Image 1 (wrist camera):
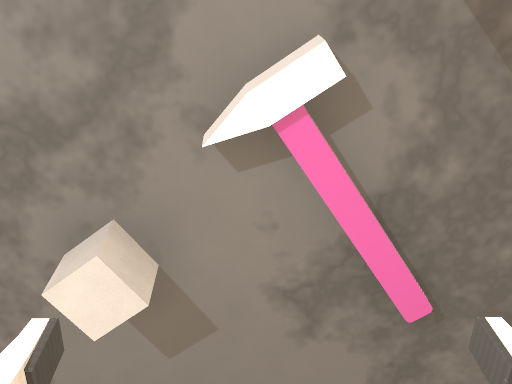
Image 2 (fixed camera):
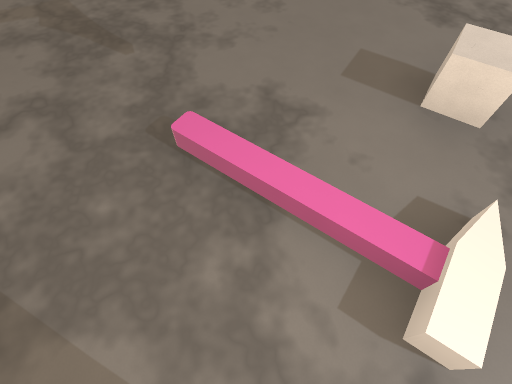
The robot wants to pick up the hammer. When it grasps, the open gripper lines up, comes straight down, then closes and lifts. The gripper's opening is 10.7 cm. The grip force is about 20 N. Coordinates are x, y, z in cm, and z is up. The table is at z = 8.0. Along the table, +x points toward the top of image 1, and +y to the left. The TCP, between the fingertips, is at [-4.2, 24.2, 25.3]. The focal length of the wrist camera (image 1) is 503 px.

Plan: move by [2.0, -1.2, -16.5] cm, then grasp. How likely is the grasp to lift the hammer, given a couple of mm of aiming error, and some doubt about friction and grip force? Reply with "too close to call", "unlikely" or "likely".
likely
